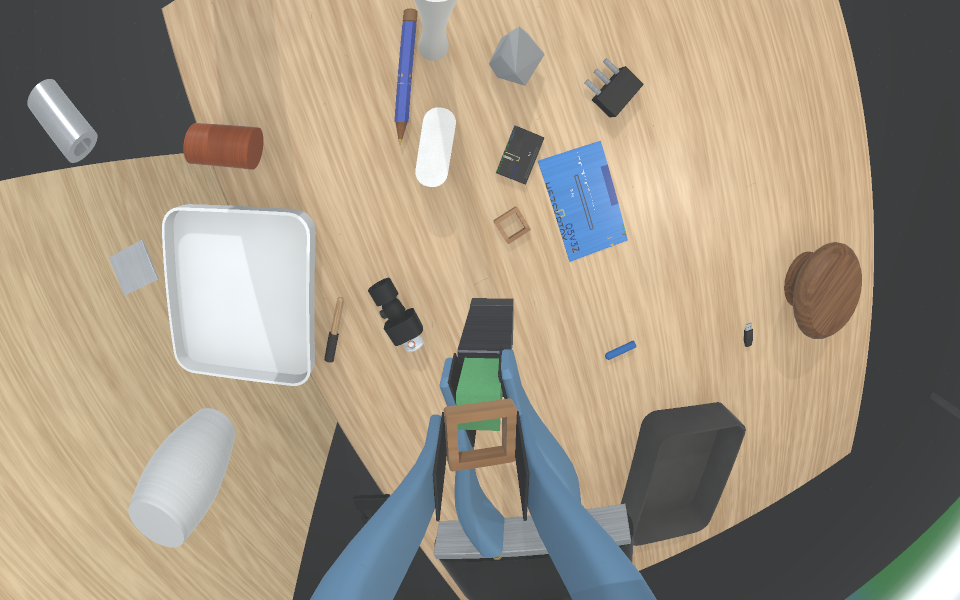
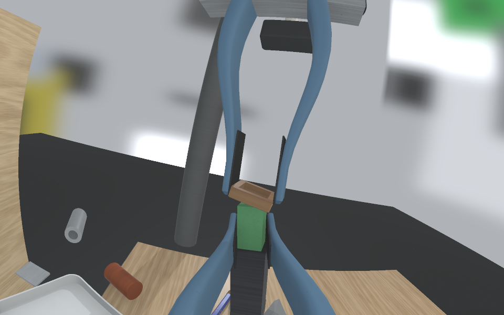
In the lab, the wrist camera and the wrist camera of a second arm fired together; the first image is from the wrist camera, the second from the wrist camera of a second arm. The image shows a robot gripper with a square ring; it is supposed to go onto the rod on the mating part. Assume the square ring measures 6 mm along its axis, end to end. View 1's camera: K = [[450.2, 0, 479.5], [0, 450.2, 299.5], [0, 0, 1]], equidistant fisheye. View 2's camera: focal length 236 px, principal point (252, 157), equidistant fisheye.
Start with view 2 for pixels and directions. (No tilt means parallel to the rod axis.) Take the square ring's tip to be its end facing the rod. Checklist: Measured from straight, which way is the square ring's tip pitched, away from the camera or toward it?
The tip is pitched 3° away from the camera.

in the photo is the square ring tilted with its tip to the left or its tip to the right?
left

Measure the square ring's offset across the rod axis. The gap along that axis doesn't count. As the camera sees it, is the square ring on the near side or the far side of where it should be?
the near side

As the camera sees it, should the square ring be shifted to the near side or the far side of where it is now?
the far side

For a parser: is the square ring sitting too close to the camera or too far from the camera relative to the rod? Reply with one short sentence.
It is too close to the camera.
